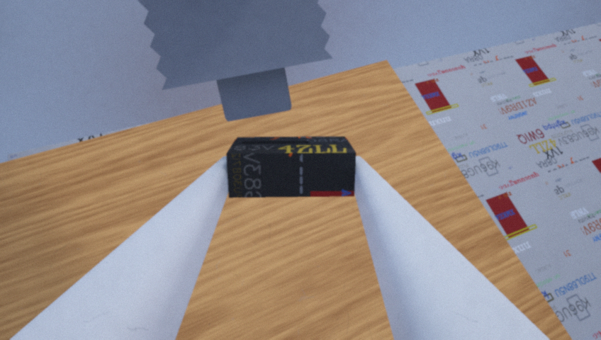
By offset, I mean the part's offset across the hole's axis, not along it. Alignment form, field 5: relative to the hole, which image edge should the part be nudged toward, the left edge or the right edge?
Right edge
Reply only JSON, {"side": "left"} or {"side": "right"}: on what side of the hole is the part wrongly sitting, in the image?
{"side": "left"}
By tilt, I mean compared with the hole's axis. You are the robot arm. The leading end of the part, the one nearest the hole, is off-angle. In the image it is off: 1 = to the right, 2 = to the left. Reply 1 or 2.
1
